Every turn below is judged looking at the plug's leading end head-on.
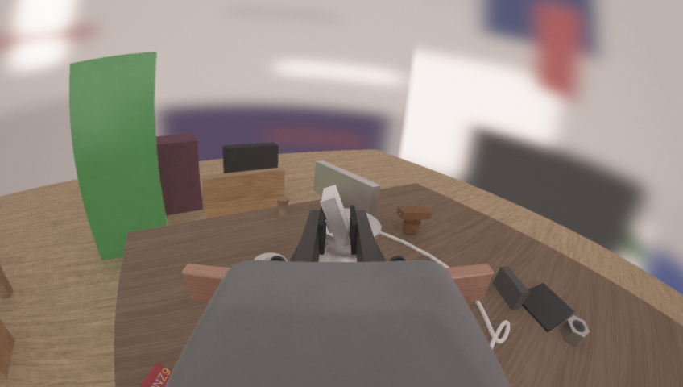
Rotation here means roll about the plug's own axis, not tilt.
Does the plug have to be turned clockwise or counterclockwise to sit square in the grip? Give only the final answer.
counterclockwise
